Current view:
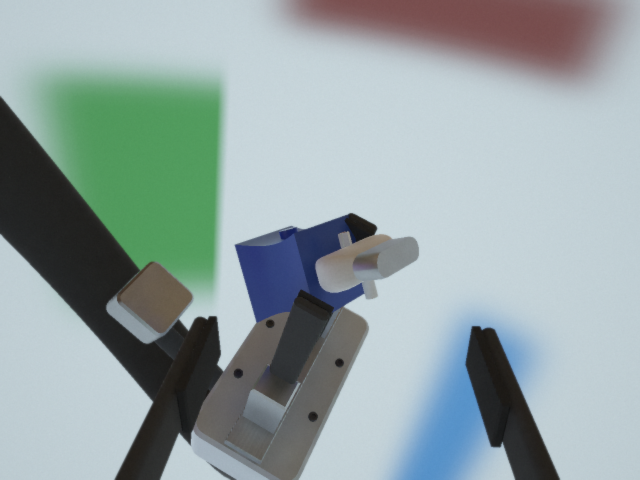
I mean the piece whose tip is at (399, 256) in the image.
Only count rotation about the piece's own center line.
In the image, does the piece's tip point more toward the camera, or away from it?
toward

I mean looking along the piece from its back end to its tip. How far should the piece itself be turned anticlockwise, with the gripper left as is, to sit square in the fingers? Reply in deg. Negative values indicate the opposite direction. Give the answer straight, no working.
-28

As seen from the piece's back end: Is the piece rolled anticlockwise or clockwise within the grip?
anticlockwise

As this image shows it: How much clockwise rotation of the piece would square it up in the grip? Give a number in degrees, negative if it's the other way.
-28

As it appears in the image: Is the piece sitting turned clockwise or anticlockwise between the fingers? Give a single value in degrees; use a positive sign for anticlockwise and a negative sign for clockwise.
-28
